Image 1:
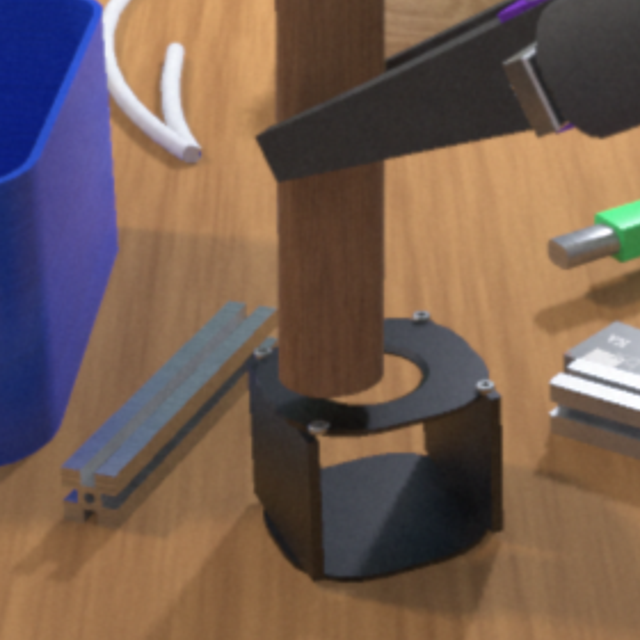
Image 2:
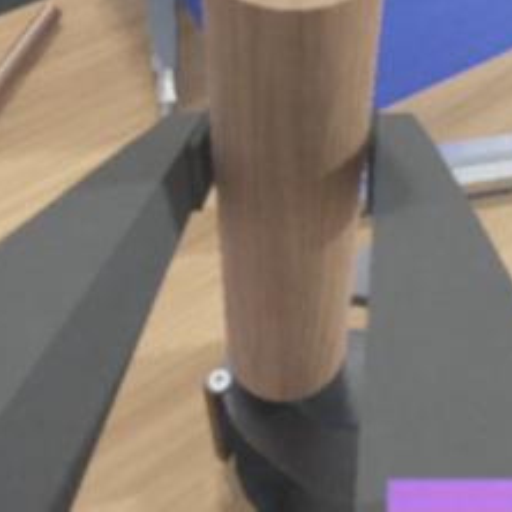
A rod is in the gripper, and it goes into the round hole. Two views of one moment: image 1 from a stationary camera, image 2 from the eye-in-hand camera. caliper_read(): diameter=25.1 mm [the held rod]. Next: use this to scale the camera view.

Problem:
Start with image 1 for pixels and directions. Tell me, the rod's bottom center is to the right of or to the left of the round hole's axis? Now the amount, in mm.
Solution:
left, 9 mm

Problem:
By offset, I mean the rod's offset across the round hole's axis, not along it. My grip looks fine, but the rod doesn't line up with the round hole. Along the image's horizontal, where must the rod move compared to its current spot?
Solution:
To the right of it.

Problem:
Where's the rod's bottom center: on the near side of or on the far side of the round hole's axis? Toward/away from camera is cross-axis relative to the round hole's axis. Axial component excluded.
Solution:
near side

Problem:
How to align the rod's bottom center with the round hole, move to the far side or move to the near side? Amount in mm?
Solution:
far side, 11 mm

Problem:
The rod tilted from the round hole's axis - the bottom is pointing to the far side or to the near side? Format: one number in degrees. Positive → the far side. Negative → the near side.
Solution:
-1

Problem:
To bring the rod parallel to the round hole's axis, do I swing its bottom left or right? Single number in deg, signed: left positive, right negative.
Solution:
-2

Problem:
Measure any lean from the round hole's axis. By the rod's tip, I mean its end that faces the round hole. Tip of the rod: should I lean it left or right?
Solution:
Right.
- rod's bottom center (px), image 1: [331, 372]
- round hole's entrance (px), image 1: [367, 373]
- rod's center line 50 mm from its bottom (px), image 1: [330, 178]
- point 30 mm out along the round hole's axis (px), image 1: [363, 262]
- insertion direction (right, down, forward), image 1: [0.00, 0.95, 0.30]
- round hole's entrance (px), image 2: [351, 359]
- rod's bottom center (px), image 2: [286, 341]
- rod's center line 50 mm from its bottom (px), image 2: [288, 203]
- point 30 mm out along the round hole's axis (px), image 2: [354, 285]
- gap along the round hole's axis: 7 mm
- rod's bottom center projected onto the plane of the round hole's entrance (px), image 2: [287, 356]
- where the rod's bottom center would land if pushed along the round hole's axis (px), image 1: [332, 398]
